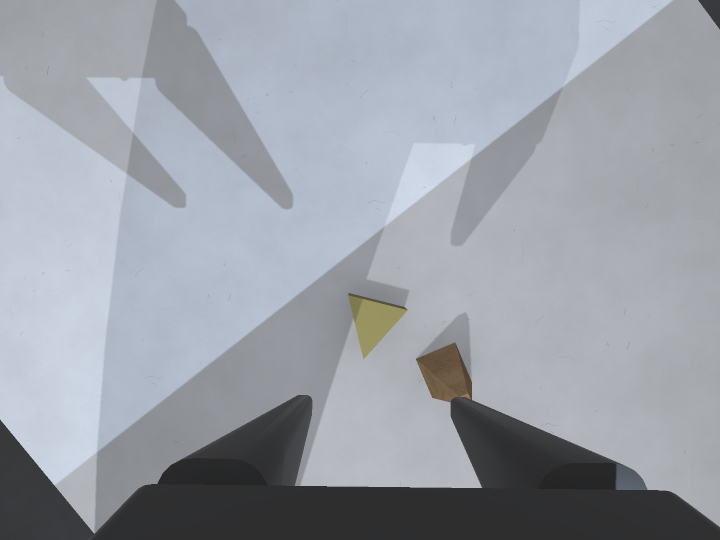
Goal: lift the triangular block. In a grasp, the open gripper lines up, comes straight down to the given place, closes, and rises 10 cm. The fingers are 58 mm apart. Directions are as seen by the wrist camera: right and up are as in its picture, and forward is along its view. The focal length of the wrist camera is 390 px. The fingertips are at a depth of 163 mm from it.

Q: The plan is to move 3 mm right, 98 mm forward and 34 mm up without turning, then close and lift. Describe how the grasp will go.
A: It's held firmly, and lifts cleanly.
